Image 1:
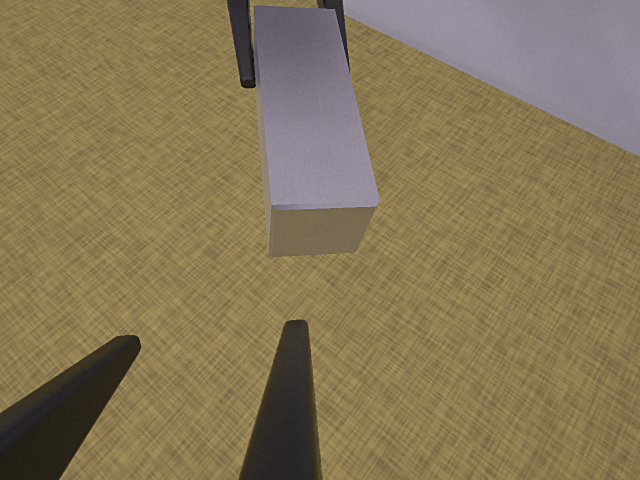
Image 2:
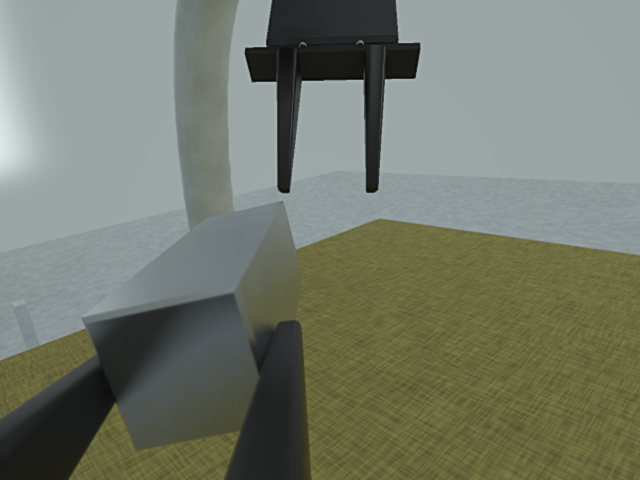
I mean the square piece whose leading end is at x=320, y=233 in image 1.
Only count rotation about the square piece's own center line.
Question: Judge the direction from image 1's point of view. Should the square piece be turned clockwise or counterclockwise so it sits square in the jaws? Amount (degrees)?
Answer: counterclockwise, 7 degrees

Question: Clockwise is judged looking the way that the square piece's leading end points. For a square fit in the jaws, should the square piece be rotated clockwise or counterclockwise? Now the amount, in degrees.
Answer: clockwise, 7 degrees

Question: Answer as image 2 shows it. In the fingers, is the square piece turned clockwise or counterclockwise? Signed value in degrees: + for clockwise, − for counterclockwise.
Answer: -7
